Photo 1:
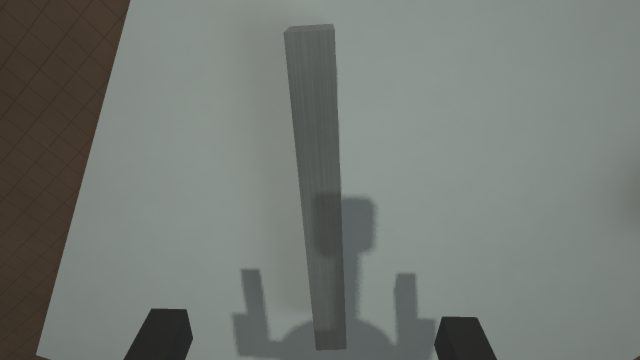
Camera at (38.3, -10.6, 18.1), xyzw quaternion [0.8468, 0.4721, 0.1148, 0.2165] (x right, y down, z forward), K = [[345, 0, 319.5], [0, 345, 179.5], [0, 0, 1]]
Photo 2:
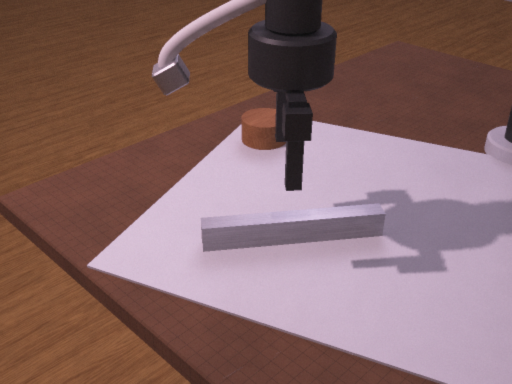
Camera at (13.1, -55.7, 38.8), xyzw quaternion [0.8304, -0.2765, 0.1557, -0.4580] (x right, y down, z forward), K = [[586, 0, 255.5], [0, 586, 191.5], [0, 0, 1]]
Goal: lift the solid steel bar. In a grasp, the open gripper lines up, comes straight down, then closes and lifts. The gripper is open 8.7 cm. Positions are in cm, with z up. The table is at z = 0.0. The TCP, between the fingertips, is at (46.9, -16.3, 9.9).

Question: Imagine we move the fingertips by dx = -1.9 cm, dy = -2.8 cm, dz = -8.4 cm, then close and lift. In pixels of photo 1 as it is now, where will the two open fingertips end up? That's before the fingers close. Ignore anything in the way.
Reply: (180, 195) and (334, 200)

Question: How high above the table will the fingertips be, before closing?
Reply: 1.5 cm

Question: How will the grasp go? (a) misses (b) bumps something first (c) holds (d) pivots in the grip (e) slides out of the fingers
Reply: b

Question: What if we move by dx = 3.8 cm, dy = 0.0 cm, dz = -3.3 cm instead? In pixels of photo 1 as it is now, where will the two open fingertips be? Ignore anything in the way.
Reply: (267, 311) and (448, 316)

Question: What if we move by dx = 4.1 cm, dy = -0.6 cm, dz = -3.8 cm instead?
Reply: (263, 311) and (436, 316)

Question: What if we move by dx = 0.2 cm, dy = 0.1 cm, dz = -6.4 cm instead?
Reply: (236, 220) and (404, 224)

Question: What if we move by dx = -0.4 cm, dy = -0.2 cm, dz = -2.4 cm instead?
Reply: (200, 269) and (411, 275)
